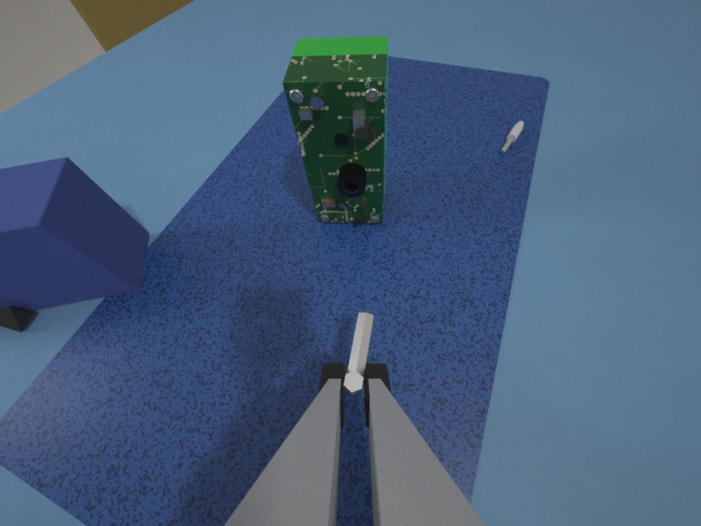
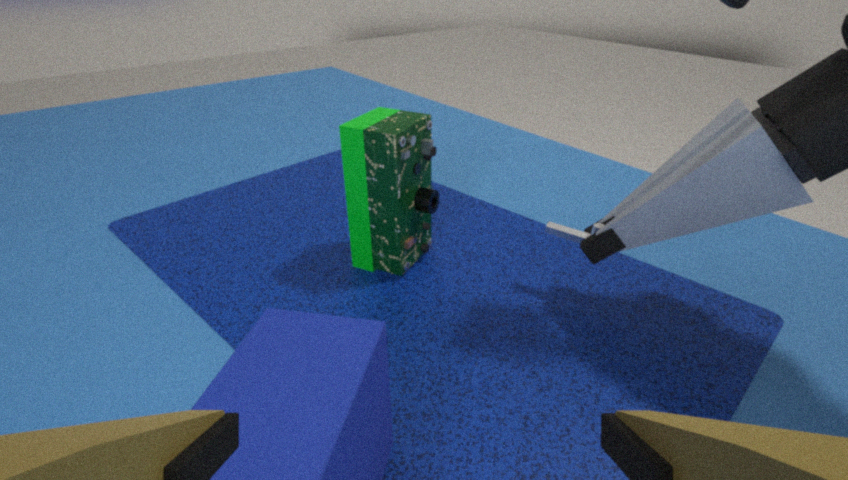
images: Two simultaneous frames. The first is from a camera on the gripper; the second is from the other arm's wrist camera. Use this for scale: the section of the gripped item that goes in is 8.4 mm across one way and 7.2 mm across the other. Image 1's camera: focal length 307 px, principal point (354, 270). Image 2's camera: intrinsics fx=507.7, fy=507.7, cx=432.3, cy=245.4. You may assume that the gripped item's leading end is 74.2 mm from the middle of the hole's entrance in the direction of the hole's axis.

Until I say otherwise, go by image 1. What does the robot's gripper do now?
Tilt the gripped item's back end 5° right and 3° towards the camera, pivoting on its tip. Twist it 4° counterclockwise, as seen from its back end. Move the gripped item 14.8 mm left and 6.1 mm towards the camera. Then push it straight in.
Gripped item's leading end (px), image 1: (366, 314)
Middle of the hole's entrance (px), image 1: (351, 187)
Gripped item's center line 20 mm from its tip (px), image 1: (358, 356)
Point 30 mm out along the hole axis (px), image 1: (345, 229)
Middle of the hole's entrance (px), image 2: (434, 202)
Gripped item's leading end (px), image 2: (547, 227)
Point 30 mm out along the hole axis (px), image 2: (475, 211)
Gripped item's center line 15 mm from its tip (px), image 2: (569, 233)
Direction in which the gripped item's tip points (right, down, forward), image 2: [-0.85, -0.31, 0.43]
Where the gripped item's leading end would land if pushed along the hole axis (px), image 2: (443, 204)
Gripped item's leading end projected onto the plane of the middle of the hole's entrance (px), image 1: (375, 197)
